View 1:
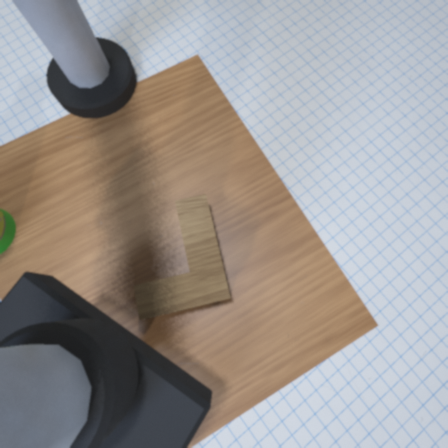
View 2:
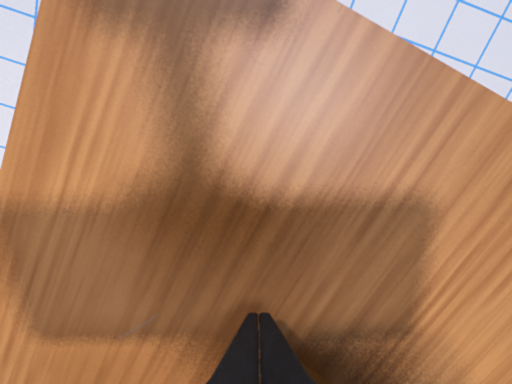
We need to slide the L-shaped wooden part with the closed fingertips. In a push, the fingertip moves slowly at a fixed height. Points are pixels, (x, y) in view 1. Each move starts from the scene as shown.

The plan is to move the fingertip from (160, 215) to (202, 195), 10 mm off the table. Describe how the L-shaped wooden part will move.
It slides, and turns clockwise by about 20° (seen from above).

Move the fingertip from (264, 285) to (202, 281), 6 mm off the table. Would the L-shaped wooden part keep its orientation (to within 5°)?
No

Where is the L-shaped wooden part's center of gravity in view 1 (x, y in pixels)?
(191, 265)

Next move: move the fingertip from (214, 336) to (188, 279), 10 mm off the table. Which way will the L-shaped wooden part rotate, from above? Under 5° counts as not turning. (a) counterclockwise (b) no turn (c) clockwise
c

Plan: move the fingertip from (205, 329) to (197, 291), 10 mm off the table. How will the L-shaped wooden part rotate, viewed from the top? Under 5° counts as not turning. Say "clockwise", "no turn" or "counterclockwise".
no turn

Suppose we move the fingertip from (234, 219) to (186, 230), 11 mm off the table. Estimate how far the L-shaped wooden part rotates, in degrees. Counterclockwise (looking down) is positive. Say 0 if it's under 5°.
30
